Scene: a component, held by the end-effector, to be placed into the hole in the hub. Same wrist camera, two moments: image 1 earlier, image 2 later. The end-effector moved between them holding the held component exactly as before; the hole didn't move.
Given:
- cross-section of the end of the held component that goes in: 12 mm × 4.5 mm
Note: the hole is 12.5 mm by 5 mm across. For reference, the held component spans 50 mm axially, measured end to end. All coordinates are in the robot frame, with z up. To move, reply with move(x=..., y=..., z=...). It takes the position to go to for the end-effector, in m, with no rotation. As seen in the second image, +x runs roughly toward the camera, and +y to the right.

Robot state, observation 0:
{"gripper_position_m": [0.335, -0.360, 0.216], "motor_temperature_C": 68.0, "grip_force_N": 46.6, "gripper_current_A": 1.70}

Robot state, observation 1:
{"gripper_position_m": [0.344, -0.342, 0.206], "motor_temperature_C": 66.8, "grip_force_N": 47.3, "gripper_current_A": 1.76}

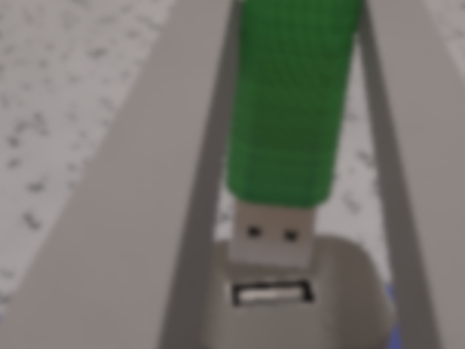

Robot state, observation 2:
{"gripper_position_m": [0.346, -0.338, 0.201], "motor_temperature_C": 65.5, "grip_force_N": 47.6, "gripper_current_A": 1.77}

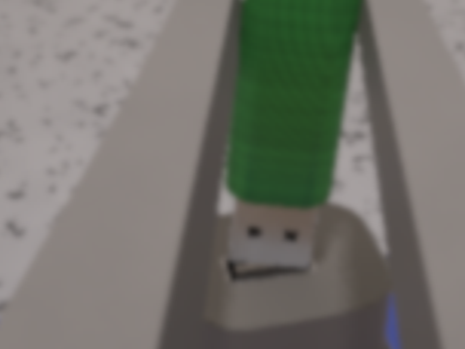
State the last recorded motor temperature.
65.5 C

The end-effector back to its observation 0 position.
move(x=0.335, y=-0.360, z=0.216)
